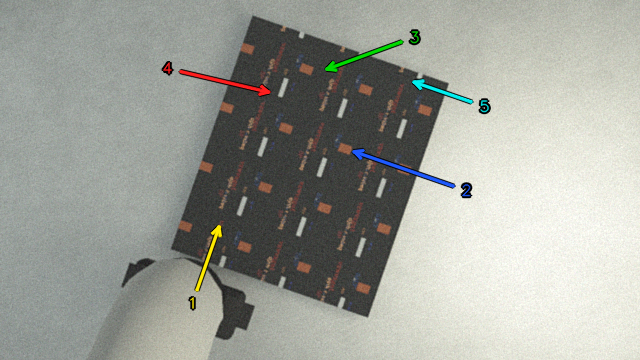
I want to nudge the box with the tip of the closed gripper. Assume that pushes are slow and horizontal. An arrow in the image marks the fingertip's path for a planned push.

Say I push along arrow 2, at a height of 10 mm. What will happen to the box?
It slides, and turns counterclockwise by about 10° (seen from above).
